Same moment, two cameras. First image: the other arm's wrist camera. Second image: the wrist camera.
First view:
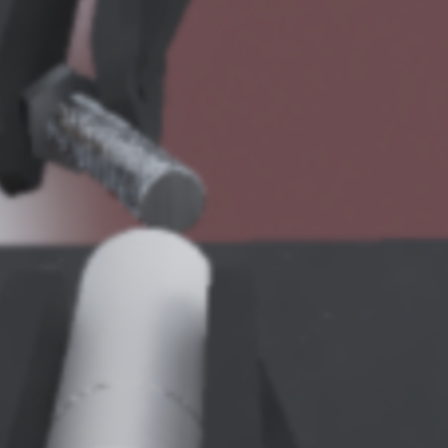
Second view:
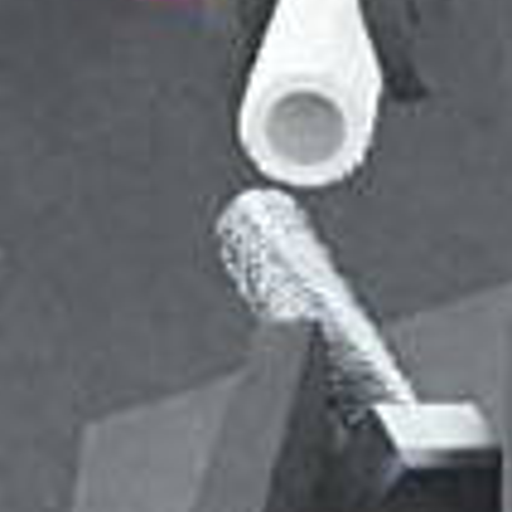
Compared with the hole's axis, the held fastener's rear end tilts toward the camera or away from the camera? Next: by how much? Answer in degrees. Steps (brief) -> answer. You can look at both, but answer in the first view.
Tip at (173, 202)
30 mm back along its center line: (98, 141)
If it were straight, that would be at (181, 113)
The difference has a component of 31.4 px away from the camera
At about 7.37 px/mm, that's 31.4 / 7.37 = 4.3 mm
Its rear end leans asin(4.3 / 30) = 8° that way, so its tip points toward the camera
=> Away, 8°
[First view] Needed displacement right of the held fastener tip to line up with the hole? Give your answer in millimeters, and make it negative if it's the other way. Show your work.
Tip at (173, 202), hole at (148, 288)
Gap along the axis ≈ 20.9 mm
Pushed straight in, it lands at (164, 285)
Its miss has a component of 16.0 px right
Scale that way ≈ 10.35 px/mm
Offset = 16.0 / 10.35 = 1.5 mm
=> -1.5
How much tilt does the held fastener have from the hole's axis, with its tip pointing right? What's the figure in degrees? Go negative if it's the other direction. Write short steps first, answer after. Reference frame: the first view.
Tip at (173, 202)
30 mm back along its center line: (98, 141)
If it were straight, that would be at (181, 113)
The difference has a component of 79.8 px left
At about 7.81 px/mm, that's 79.8 / 7.81 = 10.2 mm
Its rear end leans asin(10.2 / 30) = 20° that way, so its tip points right
=> 20
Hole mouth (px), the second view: (305, 128)
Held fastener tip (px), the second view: (260, 229)
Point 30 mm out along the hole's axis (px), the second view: (265, 279)
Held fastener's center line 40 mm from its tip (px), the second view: (401, 477)
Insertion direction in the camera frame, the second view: [0.03, -0.33, 0.94]
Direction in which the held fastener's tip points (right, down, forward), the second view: [-0.34, -0.30, 0.89]
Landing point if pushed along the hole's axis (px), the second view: (288, 129)
